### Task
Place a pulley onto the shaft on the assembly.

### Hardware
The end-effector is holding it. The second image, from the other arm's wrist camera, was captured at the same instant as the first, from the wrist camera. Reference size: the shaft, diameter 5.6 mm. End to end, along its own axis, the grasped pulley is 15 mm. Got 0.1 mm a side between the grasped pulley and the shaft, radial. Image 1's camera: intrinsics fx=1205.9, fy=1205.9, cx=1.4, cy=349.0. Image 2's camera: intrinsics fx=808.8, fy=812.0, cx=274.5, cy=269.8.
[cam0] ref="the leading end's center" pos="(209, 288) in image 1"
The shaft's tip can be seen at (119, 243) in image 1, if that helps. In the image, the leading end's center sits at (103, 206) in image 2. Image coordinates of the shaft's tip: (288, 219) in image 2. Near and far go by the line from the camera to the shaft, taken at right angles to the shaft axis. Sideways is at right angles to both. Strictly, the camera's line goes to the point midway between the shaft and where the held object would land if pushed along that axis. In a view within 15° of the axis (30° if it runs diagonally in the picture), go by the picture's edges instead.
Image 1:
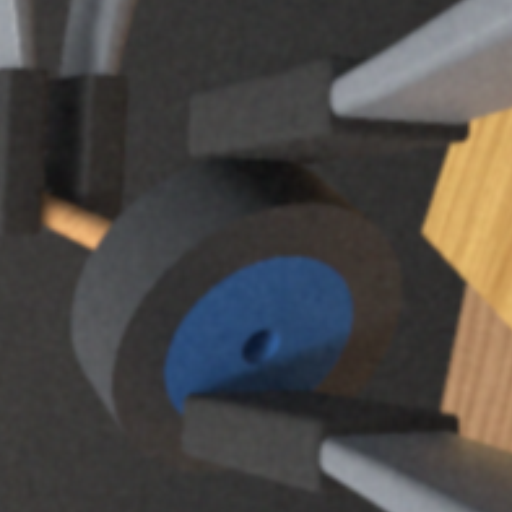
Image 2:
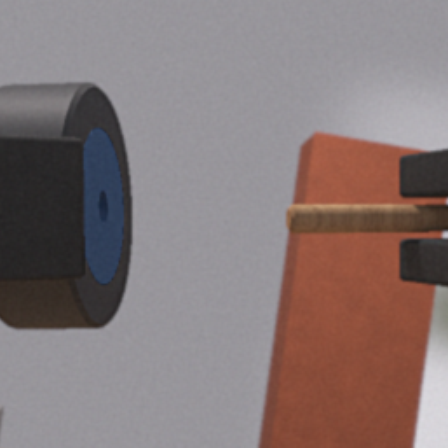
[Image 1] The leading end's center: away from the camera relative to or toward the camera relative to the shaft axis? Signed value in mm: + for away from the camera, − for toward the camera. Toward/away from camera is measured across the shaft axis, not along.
-2.6

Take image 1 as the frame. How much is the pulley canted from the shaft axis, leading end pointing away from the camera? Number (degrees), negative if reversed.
-7

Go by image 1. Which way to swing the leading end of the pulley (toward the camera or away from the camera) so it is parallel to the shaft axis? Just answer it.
Away
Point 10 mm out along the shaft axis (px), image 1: (146, 256)
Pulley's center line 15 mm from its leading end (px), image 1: (258, 344)
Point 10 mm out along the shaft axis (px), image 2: (237, 219)
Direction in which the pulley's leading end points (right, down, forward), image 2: [1.00, -0.01, -0.08]
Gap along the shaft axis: 34.8 mm
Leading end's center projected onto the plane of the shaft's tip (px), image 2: (288, 206)
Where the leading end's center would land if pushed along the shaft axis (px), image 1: (107, 239)
